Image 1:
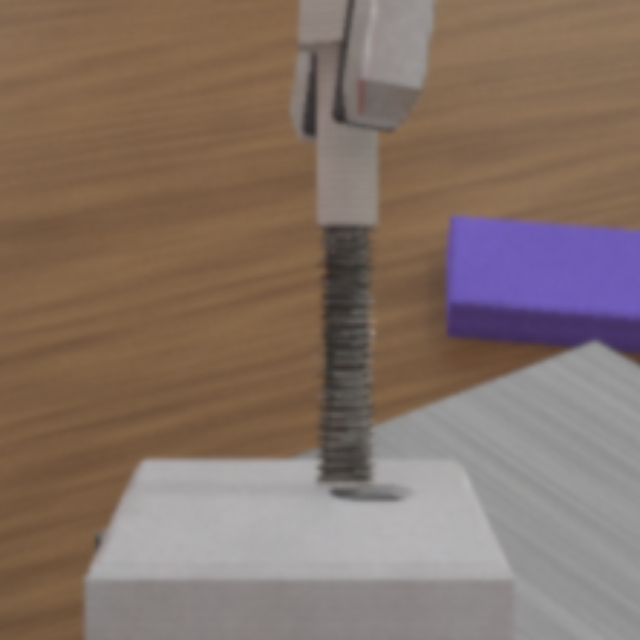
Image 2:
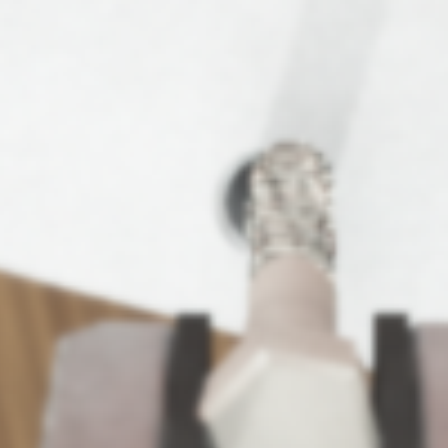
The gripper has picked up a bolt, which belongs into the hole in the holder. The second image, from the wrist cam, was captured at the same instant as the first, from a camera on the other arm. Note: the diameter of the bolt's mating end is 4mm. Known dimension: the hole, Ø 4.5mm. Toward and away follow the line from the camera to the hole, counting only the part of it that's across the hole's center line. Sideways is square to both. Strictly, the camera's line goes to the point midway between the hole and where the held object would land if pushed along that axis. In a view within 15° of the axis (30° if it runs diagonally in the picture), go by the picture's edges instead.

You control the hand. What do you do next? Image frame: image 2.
Swing the bolt's rear end 6° to the left, pivoting on its tip. Move the bolt 0.6 mm to the left and 1.8 mm away from the viewer. Then guide it straight in.
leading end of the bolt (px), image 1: (346, 485)
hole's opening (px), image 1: (373, 492)
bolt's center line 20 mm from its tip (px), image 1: (347, 171)
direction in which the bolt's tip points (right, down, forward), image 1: [0.00, 1.00, -0.05]
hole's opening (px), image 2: (268, 205)
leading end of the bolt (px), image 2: (292, 178)
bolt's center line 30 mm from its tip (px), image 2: (291, 427)
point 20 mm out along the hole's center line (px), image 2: (213, 346)
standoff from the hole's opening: 0.3 mm
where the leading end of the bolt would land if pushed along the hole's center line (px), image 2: (292, 176)
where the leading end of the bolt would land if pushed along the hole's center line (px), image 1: (346, 490)
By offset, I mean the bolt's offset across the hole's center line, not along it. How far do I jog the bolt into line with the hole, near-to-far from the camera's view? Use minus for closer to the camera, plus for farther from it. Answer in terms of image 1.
-0.7 mm
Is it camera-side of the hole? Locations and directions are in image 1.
No.
